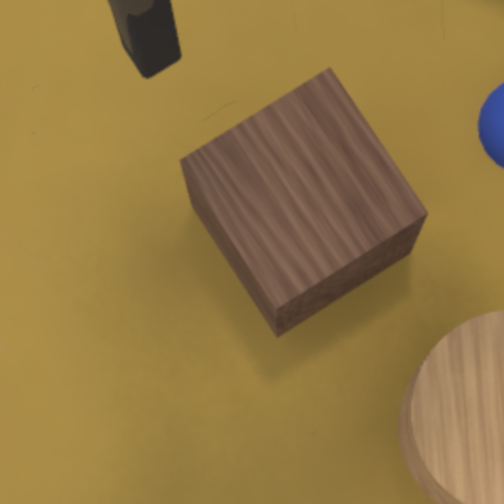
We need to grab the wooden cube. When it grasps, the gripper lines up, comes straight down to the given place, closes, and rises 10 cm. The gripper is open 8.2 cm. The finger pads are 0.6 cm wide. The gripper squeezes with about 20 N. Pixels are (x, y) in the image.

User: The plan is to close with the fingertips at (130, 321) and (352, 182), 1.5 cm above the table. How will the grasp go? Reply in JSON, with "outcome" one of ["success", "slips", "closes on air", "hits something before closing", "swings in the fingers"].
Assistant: {"outcome": "hits something before closing"}
